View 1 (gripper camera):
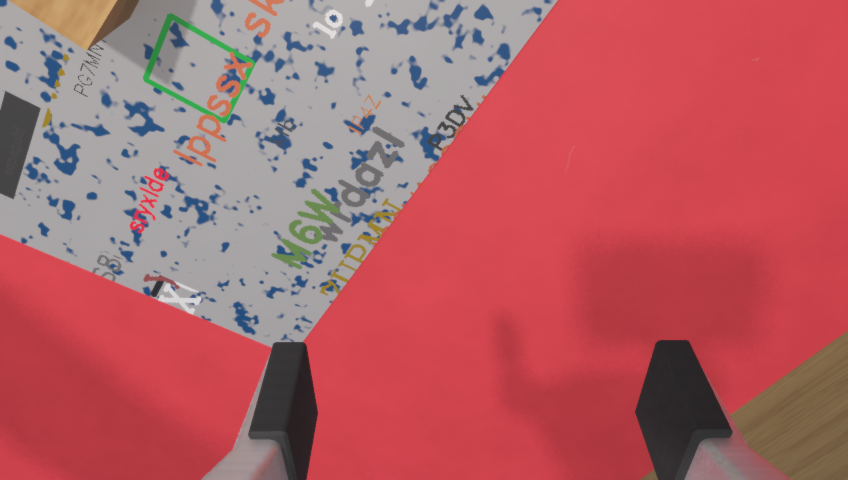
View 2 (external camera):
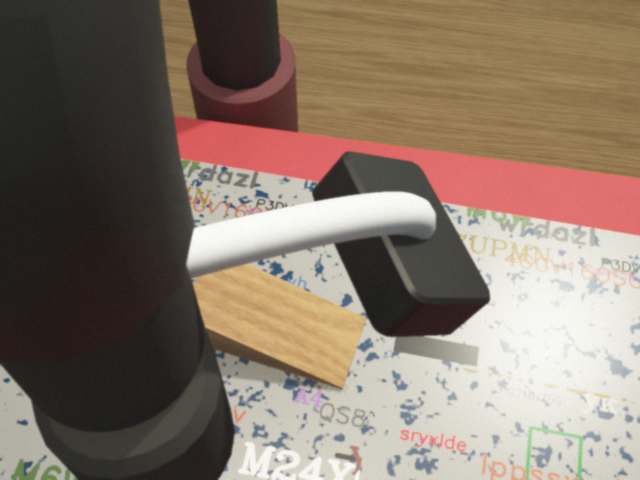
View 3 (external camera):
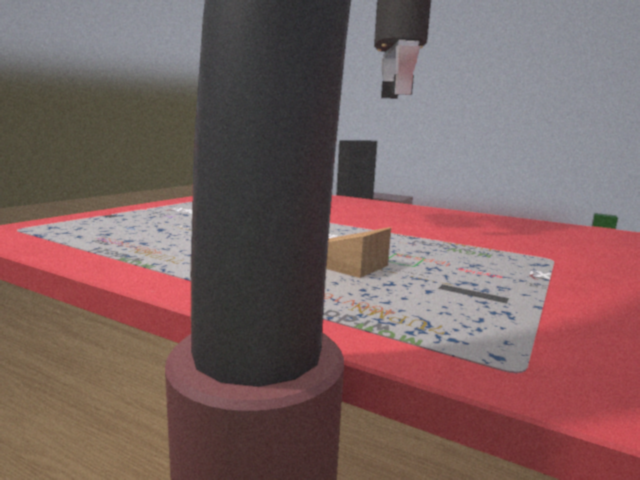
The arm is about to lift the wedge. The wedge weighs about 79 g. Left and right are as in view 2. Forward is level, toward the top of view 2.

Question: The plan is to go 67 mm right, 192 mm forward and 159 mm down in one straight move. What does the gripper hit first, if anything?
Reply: Nothing
